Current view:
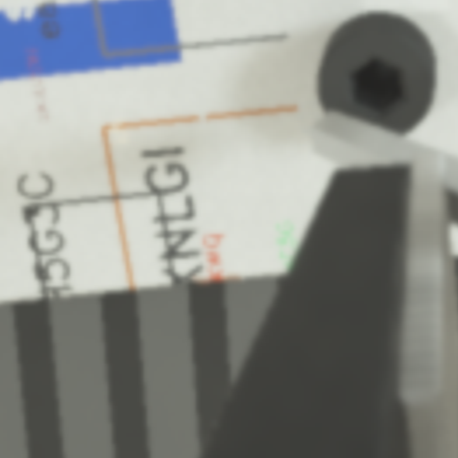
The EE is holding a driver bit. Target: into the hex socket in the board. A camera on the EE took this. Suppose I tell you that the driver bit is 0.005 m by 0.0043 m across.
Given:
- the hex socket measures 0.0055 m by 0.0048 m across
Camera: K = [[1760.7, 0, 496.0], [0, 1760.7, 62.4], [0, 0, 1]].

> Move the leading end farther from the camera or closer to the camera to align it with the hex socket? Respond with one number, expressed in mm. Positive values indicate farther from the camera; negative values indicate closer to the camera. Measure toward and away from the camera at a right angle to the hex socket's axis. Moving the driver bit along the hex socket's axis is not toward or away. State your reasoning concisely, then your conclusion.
Leading end at (333, 136), hex socket at (375, 87)
Gap along the axis ≈ 3.7 mm
Pushed straight in, it lands at (336, 123)
Its miss has a component of 42.6 px farther from the camera
Scale that way ≈ 9.87 px/mm
Offset = 42.6 / 9.87 = 4.3 mm
Final answer: -4.3

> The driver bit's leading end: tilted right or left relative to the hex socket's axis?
Left

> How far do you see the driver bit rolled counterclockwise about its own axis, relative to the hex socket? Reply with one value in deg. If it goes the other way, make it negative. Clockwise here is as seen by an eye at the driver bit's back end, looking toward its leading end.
-1

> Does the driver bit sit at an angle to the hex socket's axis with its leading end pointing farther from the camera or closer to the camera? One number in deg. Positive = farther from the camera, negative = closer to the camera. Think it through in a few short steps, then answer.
Leading end at (333, 136)
30 mm back along its center line: (404, 167)
If it were straight, that would be at (306, 264)
The difference has a component of 103.8 px closer to the camera
At about 11.93 px/mm, that's 103.8 / 11.93 = 8.7 mm
Its back end leans asin(8.7 / 30) = 17° that way, so its leading end points farther from the camera
Final answer: 17

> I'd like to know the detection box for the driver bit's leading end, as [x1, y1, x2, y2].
[310, 111, 357, 161]

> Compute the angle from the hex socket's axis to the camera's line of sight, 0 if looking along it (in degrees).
18 deg

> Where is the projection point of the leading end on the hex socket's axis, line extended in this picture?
(374, 99)
